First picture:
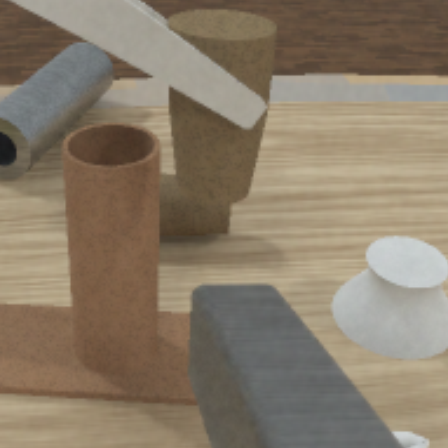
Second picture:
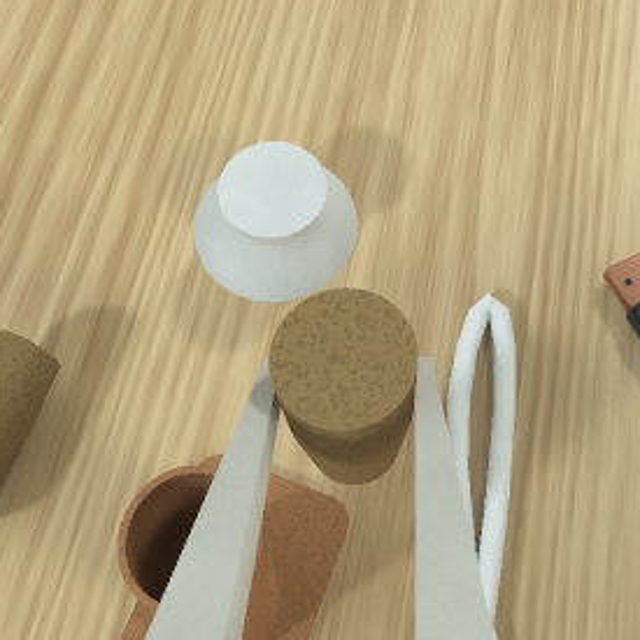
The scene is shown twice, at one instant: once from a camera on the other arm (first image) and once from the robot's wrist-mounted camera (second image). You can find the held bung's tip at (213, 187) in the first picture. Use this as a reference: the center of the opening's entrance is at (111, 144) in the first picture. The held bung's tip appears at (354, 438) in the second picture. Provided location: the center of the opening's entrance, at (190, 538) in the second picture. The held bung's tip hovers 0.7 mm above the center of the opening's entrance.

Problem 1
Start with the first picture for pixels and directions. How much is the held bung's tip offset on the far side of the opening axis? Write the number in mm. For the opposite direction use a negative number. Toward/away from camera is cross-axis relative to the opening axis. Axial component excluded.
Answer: -21.6
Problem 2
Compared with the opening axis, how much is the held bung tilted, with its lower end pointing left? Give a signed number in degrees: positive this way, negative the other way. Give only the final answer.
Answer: 1
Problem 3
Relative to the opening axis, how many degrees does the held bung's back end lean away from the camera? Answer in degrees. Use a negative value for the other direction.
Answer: 4
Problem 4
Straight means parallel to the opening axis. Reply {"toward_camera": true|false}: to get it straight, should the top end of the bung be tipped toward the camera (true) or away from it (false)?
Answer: {"toward_camera": true}
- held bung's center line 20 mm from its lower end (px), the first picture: (218, 106)
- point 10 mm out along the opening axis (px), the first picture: (110, 108)
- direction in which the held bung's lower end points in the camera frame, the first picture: [0.02, 0.81, 0.58]
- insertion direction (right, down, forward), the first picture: [0.04, 0.78, 0.63]
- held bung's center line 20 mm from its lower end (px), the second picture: (349, 399)
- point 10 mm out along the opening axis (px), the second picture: (184, 525)
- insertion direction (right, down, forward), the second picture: [-0.05, 0.56, 0.83]
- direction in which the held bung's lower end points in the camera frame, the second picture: [0.00, 0.59, 0.81]
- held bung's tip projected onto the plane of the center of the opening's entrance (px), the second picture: (354, 439)
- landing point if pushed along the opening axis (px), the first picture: (213, 190)
